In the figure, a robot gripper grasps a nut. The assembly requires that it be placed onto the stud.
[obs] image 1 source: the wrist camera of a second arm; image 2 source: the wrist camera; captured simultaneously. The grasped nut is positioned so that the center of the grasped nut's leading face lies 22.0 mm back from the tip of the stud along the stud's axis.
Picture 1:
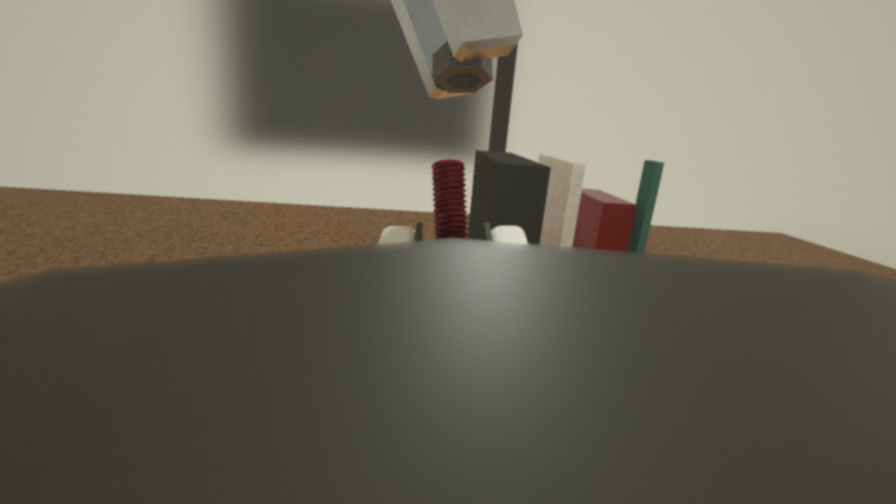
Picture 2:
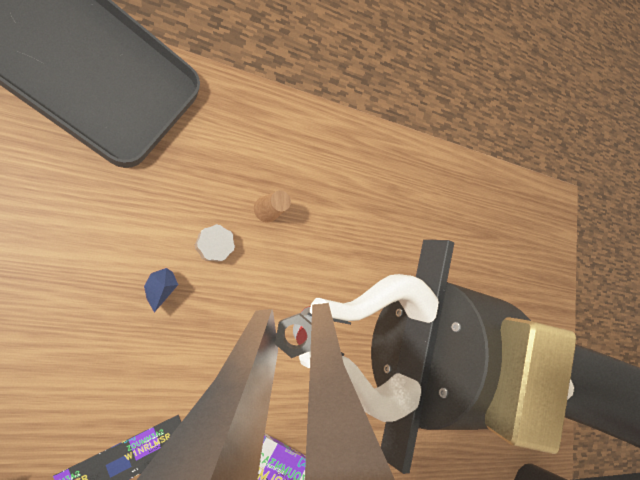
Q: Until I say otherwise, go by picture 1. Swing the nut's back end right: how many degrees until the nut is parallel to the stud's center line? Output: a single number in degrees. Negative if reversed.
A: 0

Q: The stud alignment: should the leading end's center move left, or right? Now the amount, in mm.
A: Left, 4.6 mm

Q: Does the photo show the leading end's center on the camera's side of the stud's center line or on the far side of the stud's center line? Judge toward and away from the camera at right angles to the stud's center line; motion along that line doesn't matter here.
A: Far side

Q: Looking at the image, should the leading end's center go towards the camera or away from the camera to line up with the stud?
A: Towards

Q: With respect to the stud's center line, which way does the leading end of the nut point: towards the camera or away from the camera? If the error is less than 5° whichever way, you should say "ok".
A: ok

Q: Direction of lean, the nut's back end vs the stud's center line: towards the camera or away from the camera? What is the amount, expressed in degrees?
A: 0°
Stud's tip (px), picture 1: (448, 164)
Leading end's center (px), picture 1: (463, 81)
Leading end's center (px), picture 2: (296, 333)
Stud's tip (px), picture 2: (305, 338)
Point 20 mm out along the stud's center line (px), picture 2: (302, 347)
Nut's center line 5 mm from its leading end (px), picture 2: (295, 335)
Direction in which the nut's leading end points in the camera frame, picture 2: [0.00, 0.08, 1.00]
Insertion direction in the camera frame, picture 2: [0.01, 0.08, 1.00]
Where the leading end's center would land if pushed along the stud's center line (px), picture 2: (300, 325)
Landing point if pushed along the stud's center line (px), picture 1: (467, 167)
